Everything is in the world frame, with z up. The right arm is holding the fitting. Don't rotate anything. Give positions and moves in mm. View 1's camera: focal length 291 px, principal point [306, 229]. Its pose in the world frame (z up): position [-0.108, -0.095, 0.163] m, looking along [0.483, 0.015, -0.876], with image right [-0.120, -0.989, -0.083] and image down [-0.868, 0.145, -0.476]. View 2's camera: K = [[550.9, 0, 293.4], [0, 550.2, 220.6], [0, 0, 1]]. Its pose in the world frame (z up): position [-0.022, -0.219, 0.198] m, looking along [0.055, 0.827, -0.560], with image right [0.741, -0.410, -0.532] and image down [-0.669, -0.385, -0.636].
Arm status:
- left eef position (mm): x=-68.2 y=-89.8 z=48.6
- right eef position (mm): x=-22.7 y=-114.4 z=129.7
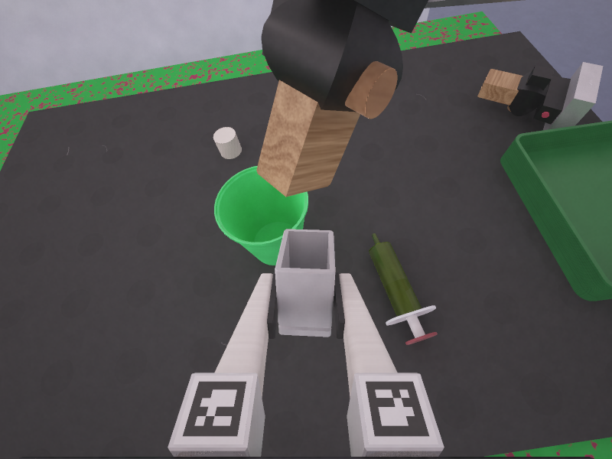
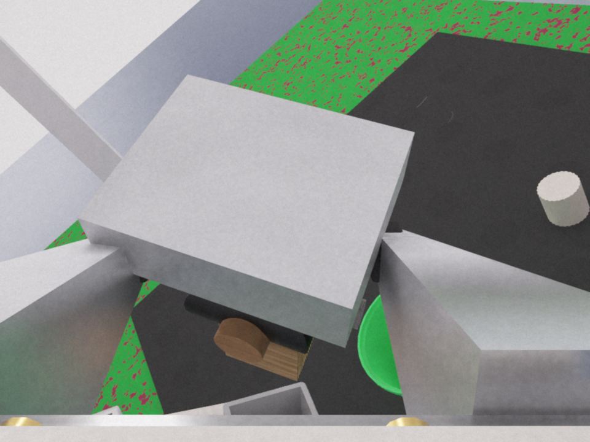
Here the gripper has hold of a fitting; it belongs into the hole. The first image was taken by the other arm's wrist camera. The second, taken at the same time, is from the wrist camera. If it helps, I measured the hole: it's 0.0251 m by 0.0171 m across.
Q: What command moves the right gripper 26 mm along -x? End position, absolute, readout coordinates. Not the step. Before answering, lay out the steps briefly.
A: Now at x=-22.7 y=-114.4 z=129.7
Move by x=-26.0 y=0.0 z=0.0
x: -22.7 - 26.0 = -48.7
y: -114.4 + 0.0 = -114.4
z: 129.7 + 0.0 = 129.7
Answer: x=-48.7 y=-114.4 z=129.7
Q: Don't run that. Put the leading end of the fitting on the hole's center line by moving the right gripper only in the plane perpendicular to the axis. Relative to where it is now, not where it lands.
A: x=-2.6 y=-4.4 z=0.8
